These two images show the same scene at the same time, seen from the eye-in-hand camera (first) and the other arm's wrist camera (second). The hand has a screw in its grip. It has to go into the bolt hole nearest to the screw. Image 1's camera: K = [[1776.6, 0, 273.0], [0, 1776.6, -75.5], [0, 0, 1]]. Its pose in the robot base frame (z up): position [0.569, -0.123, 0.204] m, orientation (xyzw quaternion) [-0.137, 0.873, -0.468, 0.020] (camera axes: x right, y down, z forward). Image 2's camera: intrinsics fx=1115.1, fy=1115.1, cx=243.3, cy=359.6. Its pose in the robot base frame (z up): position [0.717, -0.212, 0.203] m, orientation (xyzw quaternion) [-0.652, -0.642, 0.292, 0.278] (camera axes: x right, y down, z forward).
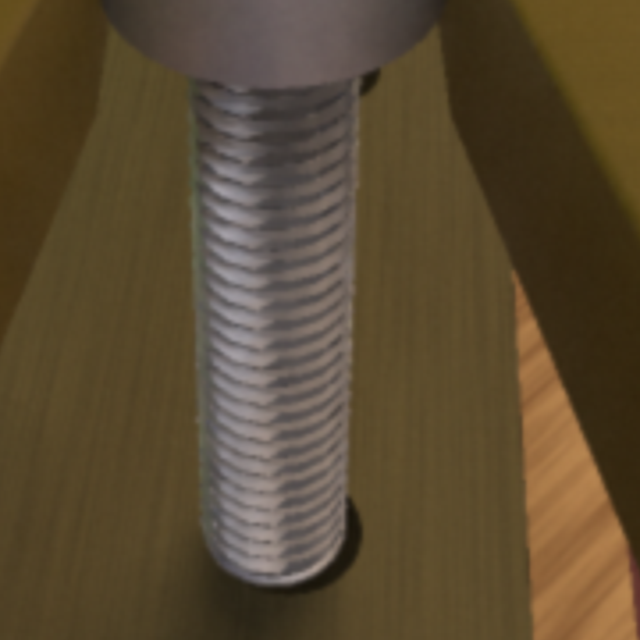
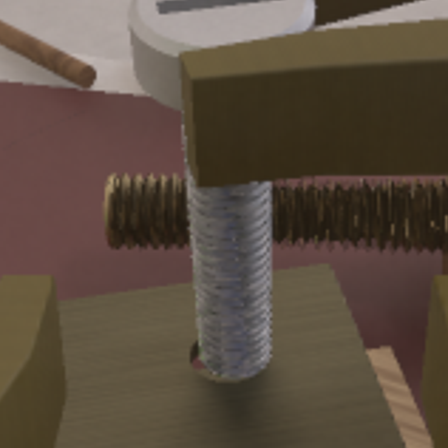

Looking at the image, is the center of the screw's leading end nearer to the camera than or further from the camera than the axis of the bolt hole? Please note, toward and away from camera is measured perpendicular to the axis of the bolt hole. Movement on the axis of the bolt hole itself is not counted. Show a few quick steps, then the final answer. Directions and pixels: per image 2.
Image 2: lower end at [235, 354], bolt hole at [229, 354]
Image 1: lower end at [273, 528], bolt hole at [284, 525]
Let g be the gap along the axis, d the offset away from image 2's camera, and s the offset to the right in image 2
s ≈ 1.0 mm
In image 2 it looks 0.0 mm out along the axis: 0.74 g + 0.67 d = 0.0
In image 1 it looks -0.8 mm across the axis (right is positive): 1.0 d - 0.1 s = -0.8
Solving: g = 0.6 mm, d = -0.7 mm
So: Nearer

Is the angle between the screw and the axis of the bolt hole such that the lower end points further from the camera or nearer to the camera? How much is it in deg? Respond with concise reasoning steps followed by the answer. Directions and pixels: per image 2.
Lower end at [235, 354]
50 mm back along its center line: [225, 94]
If it were straight, that would be at [224, 75]
The difference has a component of 18.2 px nearer to the camera
At about 3.75 px/mm, that's 18.2 / 3.75 = 4.9 mm
Its upper end leans asin(4.9 / 50) = 6° that way, so its lower end points further from the camera
So: 6° further
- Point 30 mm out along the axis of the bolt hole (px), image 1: [324, 267]
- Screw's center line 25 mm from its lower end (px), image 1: [273, 309]
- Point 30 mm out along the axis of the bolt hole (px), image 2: [222, 201]
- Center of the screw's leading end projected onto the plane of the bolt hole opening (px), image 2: [235, 357]
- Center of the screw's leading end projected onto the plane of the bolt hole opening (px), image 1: [272, 533]

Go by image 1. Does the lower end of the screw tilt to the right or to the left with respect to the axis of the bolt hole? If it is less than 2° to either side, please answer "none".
Right

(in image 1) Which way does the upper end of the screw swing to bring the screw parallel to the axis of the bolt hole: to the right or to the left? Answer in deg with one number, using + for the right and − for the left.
6
